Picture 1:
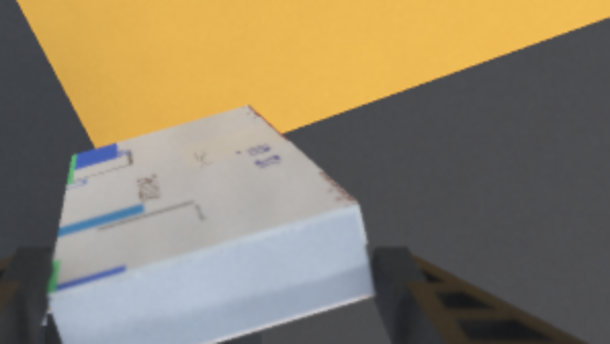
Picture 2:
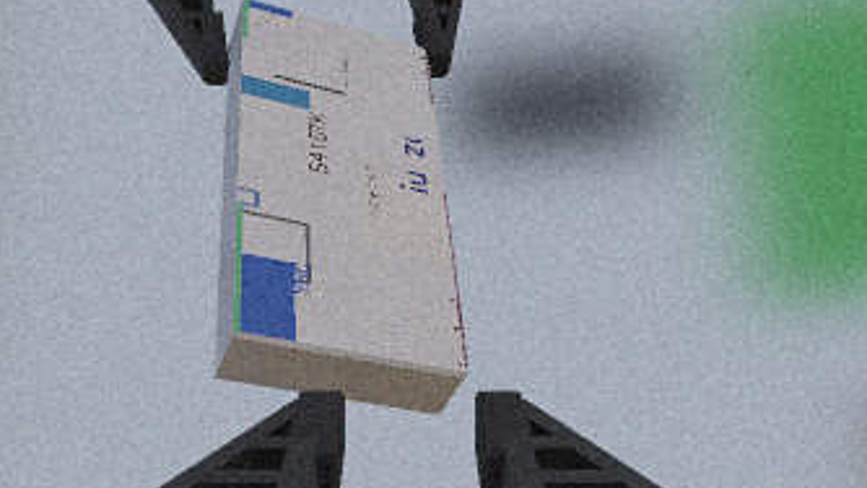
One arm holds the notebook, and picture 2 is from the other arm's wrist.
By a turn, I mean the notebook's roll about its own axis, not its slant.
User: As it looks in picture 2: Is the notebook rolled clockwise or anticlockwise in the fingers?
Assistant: Clockwise

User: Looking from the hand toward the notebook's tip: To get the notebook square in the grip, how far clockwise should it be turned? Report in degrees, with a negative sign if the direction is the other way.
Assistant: 15

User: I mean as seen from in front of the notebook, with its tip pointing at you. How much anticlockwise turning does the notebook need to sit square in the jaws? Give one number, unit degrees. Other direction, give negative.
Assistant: 15
